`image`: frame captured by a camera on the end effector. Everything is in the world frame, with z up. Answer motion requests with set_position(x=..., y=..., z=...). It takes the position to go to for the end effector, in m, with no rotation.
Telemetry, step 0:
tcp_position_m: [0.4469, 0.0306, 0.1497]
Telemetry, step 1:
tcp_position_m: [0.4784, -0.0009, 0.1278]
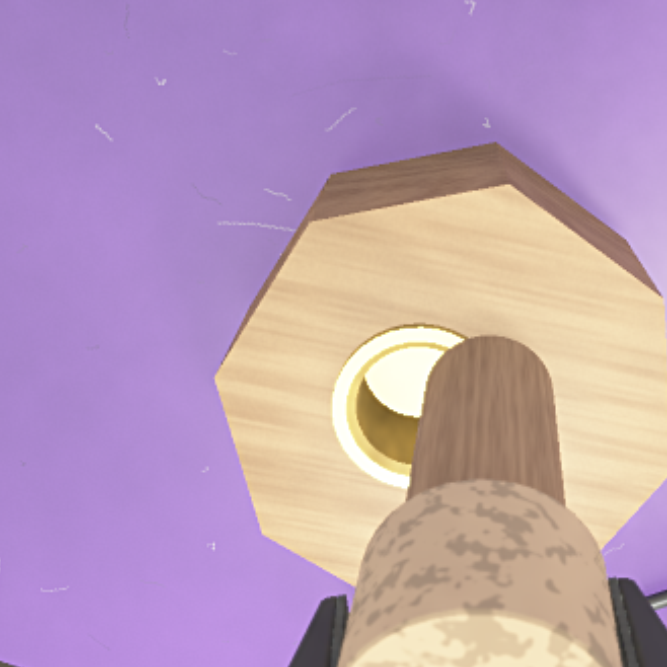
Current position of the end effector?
[0.4784, -0.0009, 0.1278]
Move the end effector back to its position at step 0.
set_position(x=0.4469, y=0.0306, z=0.1497)
